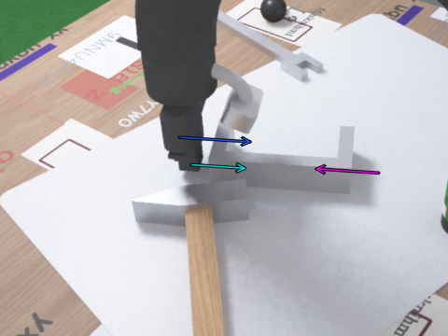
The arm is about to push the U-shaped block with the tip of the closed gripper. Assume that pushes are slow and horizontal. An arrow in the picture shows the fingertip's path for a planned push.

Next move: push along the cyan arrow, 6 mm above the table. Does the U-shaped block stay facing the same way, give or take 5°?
Yes
